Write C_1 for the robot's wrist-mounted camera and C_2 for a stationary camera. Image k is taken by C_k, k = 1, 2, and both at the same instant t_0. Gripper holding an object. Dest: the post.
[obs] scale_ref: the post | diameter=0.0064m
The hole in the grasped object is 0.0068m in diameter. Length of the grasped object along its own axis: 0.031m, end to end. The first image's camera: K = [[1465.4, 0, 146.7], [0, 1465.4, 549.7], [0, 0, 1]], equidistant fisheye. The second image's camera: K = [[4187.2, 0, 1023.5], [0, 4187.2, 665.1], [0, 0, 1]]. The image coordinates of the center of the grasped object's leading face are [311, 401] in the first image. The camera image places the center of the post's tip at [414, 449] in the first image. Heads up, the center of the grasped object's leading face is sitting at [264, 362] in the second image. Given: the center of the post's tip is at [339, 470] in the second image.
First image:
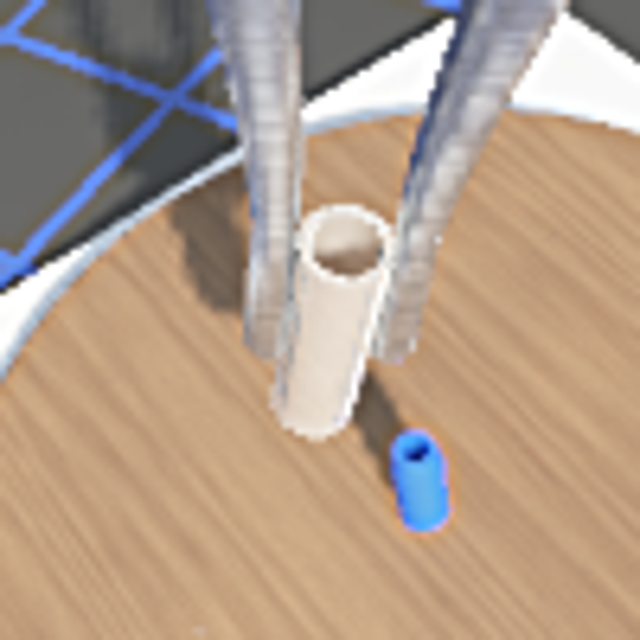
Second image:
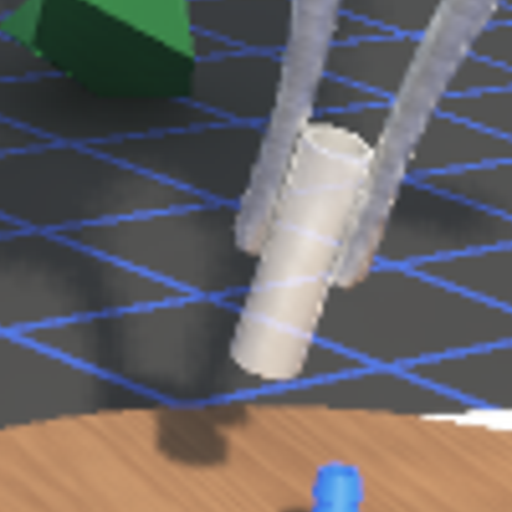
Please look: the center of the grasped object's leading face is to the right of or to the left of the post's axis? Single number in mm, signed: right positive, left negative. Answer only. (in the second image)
-10.2

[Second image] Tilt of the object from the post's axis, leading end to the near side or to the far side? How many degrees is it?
10.0° to the far side

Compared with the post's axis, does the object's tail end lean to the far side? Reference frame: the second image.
No

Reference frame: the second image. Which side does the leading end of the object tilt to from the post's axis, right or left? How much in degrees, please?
12.7° left

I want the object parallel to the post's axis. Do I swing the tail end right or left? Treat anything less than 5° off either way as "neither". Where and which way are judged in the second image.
Left
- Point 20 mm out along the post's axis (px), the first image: [398, 347]
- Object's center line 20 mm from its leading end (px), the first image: [332, 308]
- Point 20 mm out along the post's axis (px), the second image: [351, 318]
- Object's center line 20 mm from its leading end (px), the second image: [311, 223]
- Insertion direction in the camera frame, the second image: [-0.13, 0.93, 0.34]
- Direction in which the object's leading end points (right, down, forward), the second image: [-0.37, 0.81, 0.45]
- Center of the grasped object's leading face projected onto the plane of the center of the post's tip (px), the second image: [256, 462]
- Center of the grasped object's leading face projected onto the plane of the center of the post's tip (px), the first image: [328, 465]
